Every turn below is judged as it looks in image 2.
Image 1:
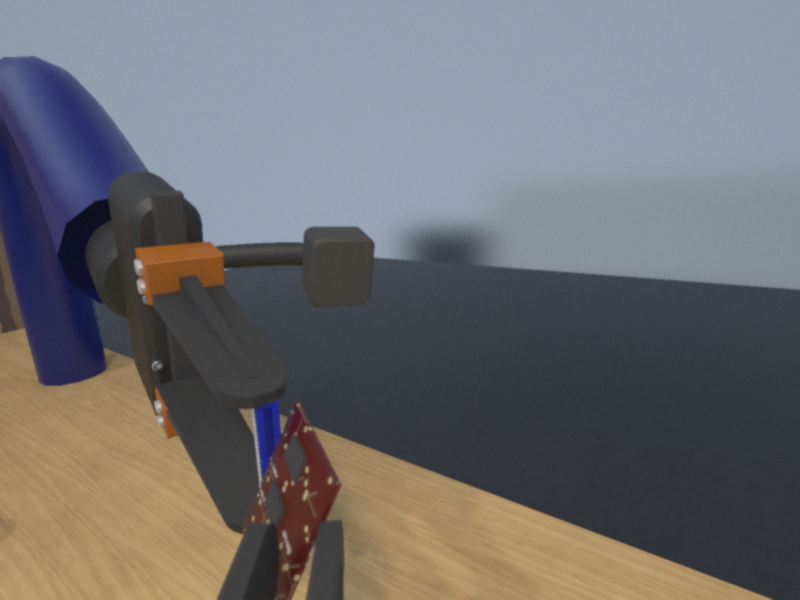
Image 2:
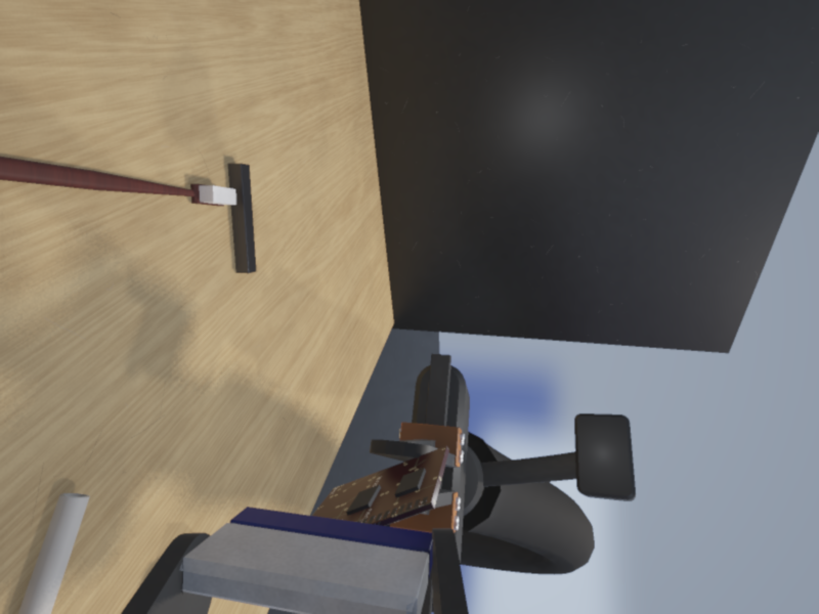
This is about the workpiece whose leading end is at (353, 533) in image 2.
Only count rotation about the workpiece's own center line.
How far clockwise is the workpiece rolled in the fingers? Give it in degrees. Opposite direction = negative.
-27
